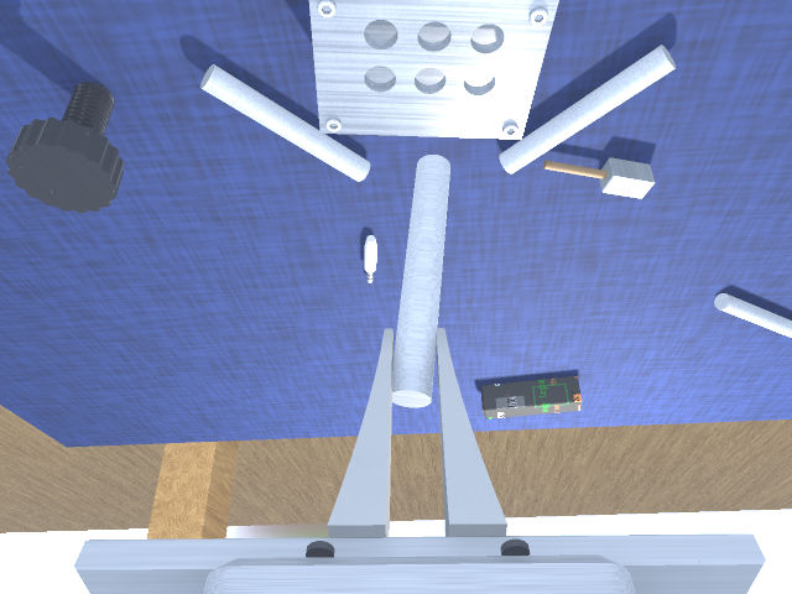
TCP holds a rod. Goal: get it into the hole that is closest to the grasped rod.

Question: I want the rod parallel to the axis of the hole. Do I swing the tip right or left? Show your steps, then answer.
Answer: Tip at (433, 166)
50 mm back along its center line: (420, 296)
If it were straight, that would be at (439, 297)
The difference has a component of 19.3 px left
At about 3.58 px/mm, that's 19.3 / 3.58 = 5.4 mm
Its back end leans asin(5.4 / 50) = 6° that way, so its tip points right
Final answer: Left
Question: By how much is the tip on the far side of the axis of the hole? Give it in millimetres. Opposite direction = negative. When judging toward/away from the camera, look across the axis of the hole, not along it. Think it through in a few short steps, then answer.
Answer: Tip at (433, 166), hole at (430, 81)
Gap along the axis ≈ 40.3 mm
Pushed straight in, it lands at (429, 84)
Its miss has a component of 3.3 px away from the camera
Scale that way ≈ 2.31 px/mm
Offset = 3.3 / 2.31 = 1.4 mm
Final answer: 1.4
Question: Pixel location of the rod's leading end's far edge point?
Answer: (434, 178)
